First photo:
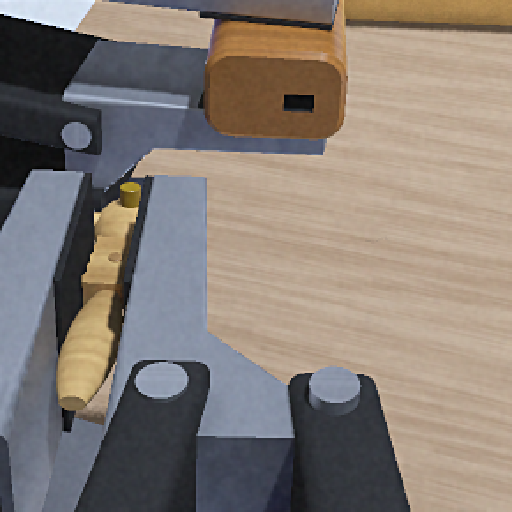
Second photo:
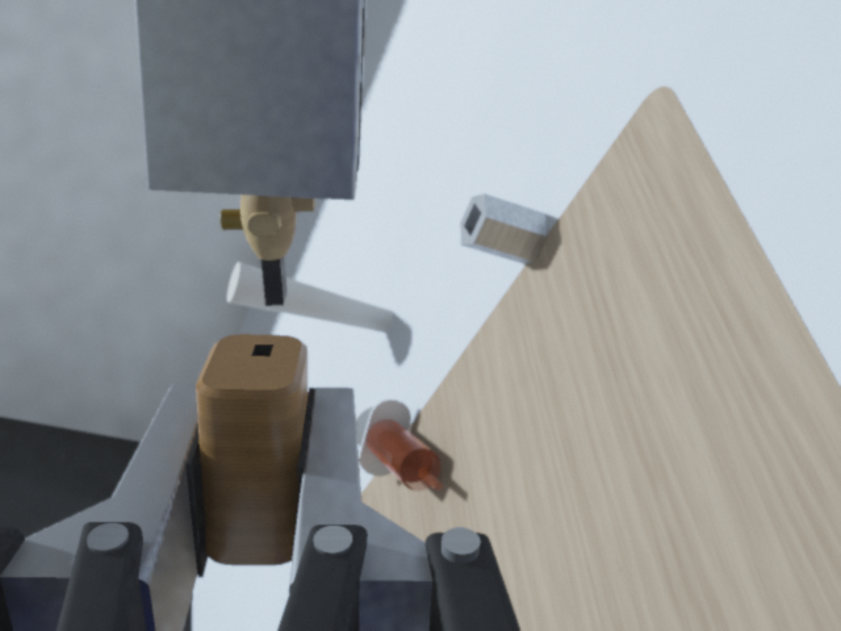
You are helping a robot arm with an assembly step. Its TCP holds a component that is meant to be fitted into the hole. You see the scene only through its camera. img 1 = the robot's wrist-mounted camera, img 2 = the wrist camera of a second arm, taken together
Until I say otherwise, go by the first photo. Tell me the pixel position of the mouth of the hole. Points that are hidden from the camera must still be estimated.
(298, 103)
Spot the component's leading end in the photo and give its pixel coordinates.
(144, 184)
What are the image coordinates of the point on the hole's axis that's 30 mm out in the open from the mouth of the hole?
(294, 222)
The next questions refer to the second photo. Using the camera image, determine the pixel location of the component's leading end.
(276, 300)
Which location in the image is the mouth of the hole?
(262, 350)
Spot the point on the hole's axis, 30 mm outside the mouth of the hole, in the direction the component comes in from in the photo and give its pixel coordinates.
(256, 147)
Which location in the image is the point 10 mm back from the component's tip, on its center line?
(269, 220)
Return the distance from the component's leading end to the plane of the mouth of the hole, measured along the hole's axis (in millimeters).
15.8
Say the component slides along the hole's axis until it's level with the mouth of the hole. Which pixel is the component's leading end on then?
(279, 416)
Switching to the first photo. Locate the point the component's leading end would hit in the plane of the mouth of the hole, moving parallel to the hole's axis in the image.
(158, 125)
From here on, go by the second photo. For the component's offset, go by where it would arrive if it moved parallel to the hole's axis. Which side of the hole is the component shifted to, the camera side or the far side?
The camera side, 20.2 mm.
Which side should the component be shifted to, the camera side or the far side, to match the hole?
The far side, 20.2 mm.
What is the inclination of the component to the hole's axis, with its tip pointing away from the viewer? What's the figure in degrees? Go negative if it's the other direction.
1
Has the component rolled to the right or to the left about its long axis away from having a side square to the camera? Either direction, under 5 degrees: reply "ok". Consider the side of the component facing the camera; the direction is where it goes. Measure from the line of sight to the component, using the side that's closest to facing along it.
left
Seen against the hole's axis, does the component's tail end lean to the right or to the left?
left
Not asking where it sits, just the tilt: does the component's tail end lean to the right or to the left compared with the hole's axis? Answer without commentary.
left
